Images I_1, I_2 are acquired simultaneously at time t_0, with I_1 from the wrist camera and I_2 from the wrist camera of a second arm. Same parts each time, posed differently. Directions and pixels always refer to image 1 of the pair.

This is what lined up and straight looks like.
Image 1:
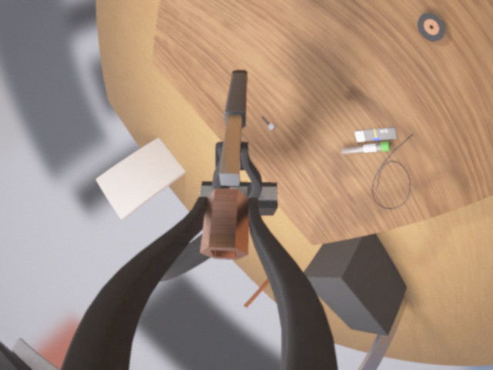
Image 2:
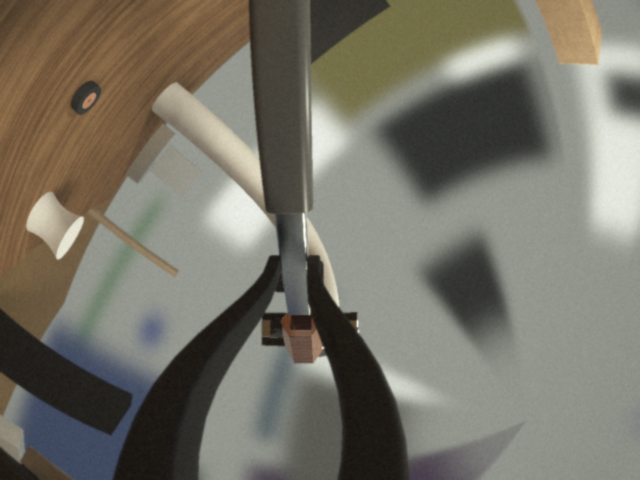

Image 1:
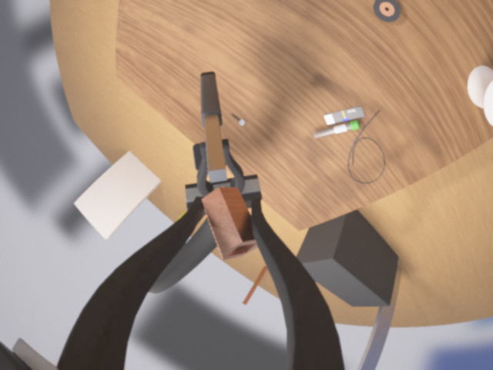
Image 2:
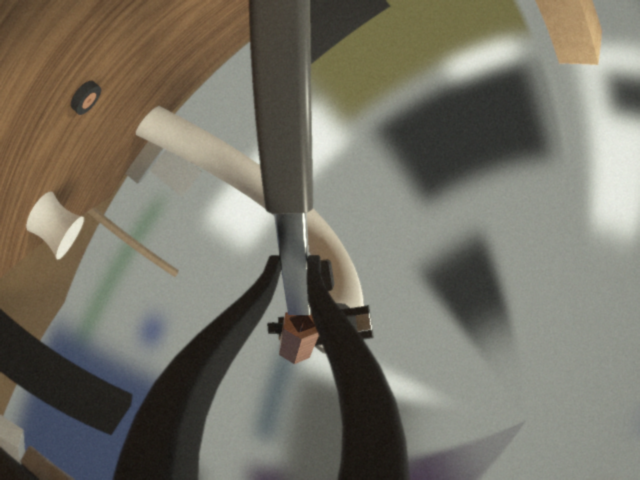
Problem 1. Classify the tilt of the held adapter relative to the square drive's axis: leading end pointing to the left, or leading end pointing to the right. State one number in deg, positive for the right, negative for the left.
-12

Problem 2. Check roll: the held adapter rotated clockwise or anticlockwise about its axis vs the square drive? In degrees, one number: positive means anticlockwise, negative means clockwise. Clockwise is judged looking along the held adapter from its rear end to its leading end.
-32

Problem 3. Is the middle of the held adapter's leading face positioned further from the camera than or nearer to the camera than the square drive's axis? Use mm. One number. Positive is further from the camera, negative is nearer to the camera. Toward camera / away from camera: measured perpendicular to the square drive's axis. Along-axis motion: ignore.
-4.5

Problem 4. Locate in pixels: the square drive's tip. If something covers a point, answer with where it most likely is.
(217, 176)

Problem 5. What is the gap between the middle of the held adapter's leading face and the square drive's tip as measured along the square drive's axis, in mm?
21.7 mm
